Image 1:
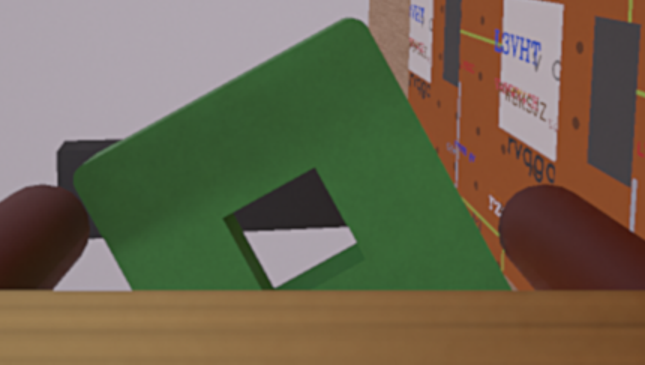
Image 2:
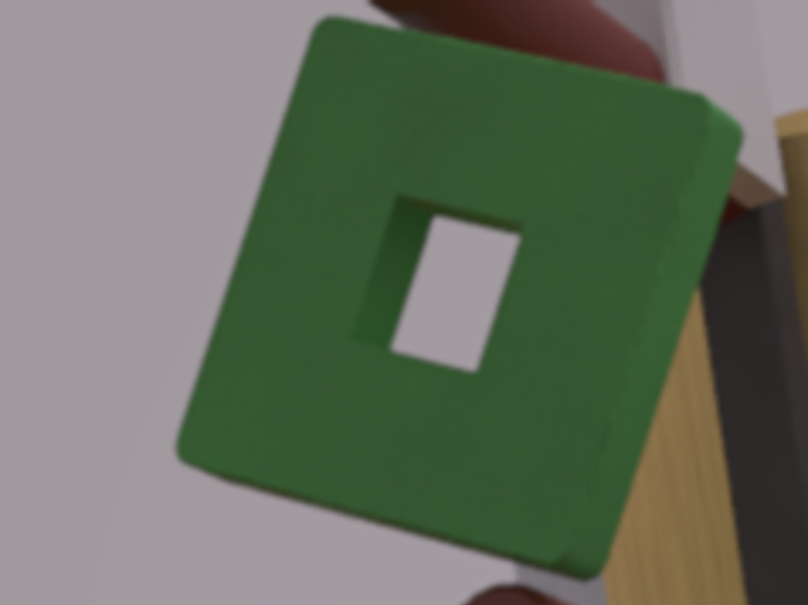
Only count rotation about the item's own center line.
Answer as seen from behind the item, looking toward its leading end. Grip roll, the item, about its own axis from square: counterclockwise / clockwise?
counterclockwise
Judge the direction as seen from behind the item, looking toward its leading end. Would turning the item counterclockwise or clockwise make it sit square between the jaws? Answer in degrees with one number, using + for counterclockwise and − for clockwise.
-29
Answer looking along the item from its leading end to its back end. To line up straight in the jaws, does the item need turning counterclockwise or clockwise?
counterclockwise
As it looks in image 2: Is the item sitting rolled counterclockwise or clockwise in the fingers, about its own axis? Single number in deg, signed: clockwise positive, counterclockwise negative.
29
